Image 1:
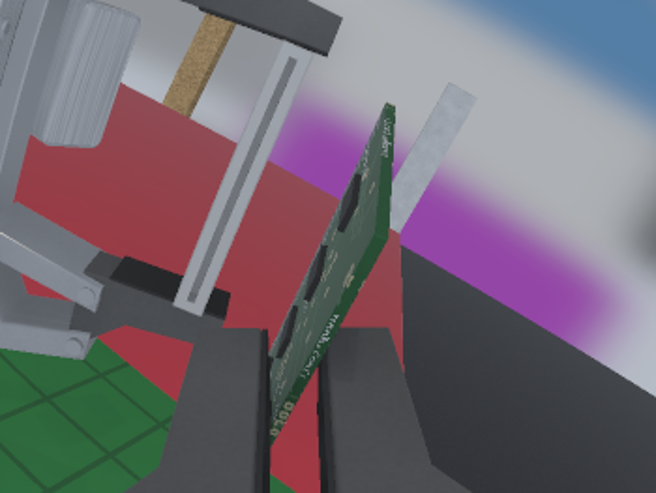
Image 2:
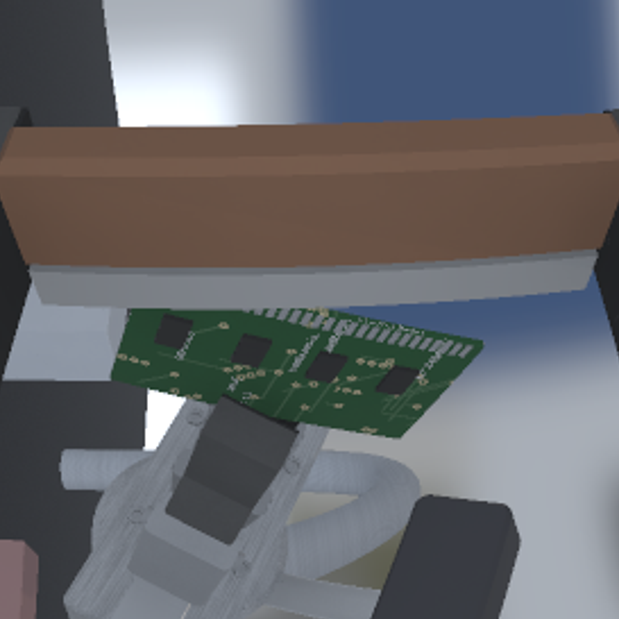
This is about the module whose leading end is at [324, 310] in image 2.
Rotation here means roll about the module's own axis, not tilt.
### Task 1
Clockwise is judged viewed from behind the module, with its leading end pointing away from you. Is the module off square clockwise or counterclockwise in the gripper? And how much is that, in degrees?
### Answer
19° clockwise
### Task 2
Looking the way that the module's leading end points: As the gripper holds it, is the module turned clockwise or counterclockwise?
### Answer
Clockwise
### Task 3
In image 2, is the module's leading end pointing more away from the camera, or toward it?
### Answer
Toward
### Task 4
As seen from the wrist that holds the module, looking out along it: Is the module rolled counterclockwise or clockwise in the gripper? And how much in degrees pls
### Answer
19° clockwise
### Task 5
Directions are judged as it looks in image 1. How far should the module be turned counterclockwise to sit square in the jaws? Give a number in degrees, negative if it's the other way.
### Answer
19
